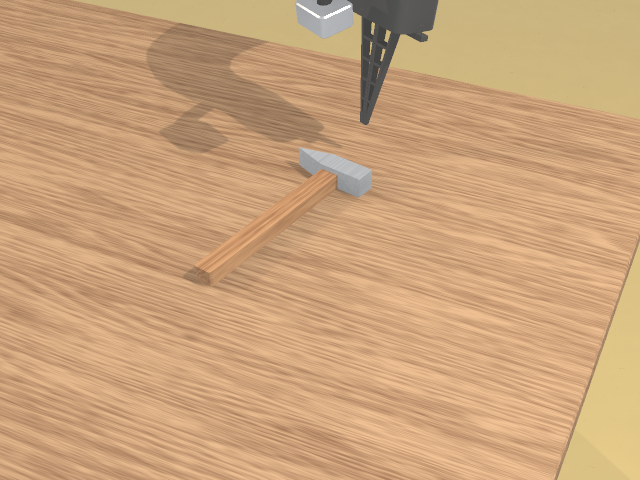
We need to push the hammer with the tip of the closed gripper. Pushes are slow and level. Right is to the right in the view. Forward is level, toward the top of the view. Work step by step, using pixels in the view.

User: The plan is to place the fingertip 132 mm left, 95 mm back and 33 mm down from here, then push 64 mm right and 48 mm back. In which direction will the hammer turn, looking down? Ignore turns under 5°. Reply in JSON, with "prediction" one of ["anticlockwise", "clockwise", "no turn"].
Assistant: Center of mass: (329, 178)
Path: (234, 202) to (297, 231)
Looking along the push, its line passes 82 mm right of the center of mass.
Pushing on the right turns it counterclockwise.
Answer: {"prediction": "anticlockwise"}
